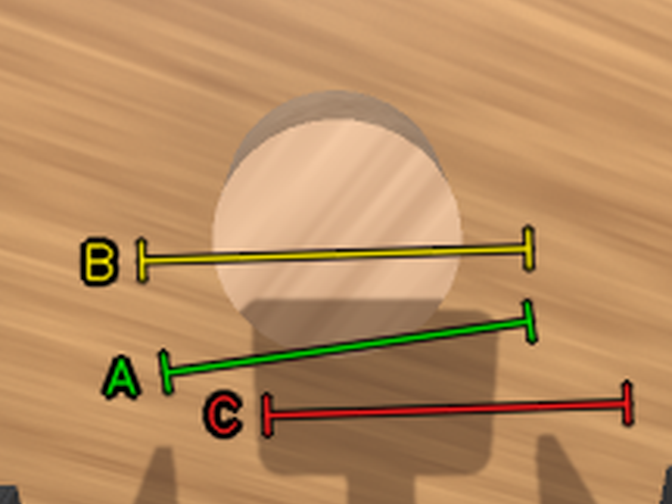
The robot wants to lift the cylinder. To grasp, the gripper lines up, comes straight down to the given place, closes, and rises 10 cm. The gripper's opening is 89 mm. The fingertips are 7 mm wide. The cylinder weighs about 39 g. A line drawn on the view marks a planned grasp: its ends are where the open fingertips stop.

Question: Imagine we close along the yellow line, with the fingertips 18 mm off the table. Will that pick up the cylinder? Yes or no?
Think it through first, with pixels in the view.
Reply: Open fingertips: (141, 260) and (528, 248)
Way in: clear.
The fingers overlap it by 11 mm from their tips.
Width at the pads: 52 mm
Once gripped, the pads press on it about 5° from head-on.
Weight: about 39 g
Center of mass: (336, 224), 6 mm horizontally from the middle of where it's gripped
The pads can hold that.
Answer: Yes
